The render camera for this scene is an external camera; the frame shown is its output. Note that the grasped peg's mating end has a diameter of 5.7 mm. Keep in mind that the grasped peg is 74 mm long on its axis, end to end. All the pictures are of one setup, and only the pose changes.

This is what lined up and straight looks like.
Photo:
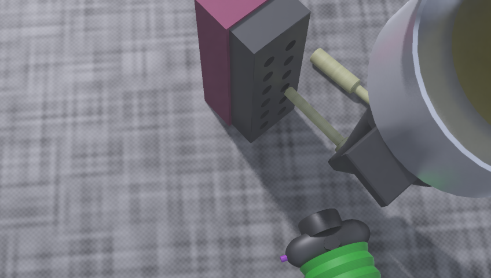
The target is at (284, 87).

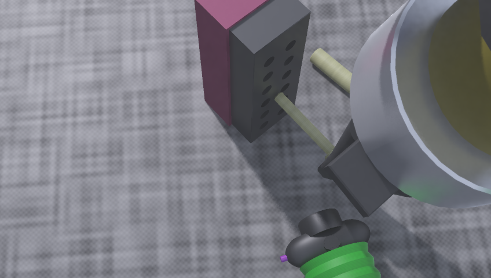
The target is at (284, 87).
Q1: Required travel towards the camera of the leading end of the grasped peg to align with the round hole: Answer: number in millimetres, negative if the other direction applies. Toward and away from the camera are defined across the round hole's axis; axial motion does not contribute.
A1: -1
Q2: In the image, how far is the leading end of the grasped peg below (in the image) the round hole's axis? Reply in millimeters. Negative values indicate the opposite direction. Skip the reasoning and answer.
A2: +6
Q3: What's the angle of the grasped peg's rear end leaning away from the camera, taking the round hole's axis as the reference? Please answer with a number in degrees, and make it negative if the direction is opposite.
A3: +7
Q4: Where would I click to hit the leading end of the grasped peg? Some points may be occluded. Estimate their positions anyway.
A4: (277, 95)

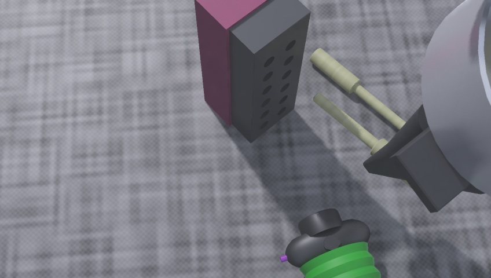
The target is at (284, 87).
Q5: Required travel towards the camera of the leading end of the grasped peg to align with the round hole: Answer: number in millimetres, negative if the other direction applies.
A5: -2
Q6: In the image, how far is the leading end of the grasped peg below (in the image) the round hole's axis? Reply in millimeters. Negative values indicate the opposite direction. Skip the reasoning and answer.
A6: -8
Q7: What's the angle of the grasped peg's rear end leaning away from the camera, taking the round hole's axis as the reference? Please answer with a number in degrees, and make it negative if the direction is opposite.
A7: -3
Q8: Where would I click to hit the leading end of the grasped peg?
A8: (316, 96)

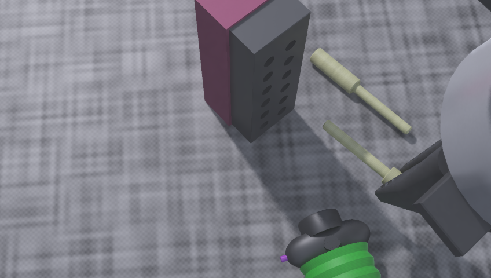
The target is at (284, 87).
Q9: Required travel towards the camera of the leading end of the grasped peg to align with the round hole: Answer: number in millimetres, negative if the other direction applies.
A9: +2
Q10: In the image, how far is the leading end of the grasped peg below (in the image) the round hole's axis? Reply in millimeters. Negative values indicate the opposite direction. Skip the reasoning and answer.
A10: -1
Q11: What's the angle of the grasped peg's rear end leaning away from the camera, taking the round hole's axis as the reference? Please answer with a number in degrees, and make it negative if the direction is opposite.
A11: +3
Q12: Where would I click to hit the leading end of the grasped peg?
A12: (325, 123)

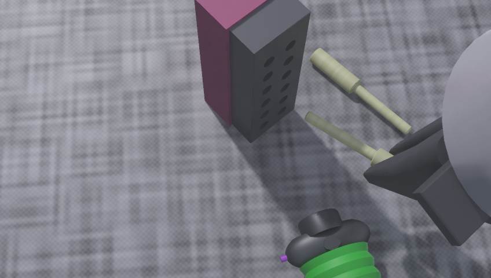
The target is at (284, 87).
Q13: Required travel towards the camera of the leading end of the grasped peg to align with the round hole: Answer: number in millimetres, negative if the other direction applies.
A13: -1
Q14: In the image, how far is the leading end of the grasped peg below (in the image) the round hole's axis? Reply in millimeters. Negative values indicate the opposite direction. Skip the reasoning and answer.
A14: +2
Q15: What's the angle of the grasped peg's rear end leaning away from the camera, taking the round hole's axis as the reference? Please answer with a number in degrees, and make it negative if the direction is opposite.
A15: +3
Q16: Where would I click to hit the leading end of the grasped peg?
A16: (306, 115)

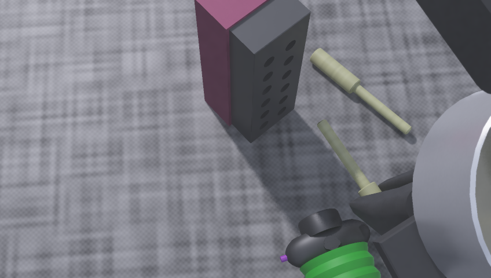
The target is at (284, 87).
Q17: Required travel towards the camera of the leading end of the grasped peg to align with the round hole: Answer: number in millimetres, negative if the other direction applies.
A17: +2
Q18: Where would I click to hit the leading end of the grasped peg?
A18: (320, 121)

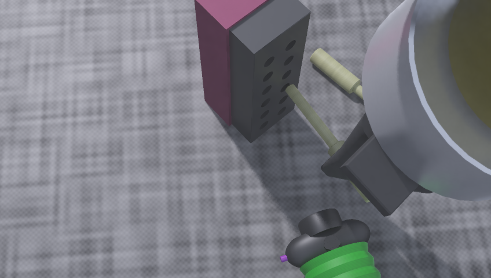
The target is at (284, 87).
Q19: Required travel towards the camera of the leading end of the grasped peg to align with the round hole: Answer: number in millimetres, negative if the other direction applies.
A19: -1
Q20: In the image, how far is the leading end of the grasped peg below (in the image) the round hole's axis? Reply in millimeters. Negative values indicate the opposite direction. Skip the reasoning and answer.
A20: -2
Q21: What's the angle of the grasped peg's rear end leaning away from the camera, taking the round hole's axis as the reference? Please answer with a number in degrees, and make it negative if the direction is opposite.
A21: -3
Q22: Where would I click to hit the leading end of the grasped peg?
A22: (289, 87)
